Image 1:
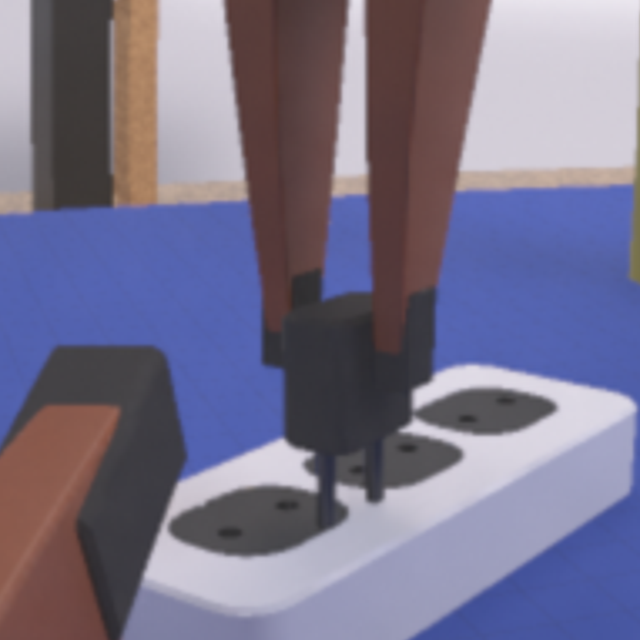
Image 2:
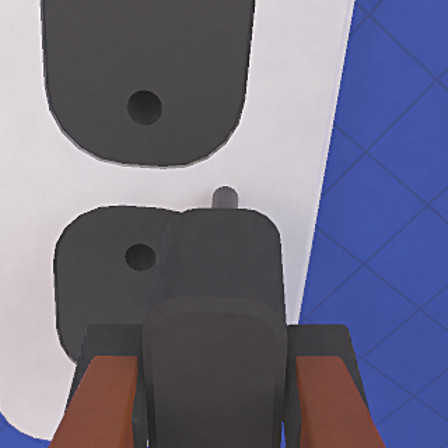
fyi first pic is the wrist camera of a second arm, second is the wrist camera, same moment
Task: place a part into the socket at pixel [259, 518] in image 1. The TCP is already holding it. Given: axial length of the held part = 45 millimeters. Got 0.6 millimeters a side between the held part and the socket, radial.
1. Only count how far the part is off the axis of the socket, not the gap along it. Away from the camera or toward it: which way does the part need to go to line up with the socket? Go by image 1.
toward
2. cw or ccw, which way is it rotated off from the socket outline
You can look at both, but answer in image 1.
ccw
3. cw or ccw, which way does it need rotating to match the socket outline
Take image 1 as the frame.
cw
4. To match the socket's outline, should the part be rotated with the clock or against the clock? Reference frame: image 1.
with
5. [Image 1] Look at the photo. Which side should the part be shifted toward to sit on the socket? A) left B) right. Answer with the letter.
A
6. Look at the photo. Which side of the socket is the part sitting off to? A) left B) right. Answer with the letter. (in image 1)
B
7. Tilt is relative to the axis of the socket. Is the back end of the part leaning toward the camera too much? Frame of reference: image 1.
No
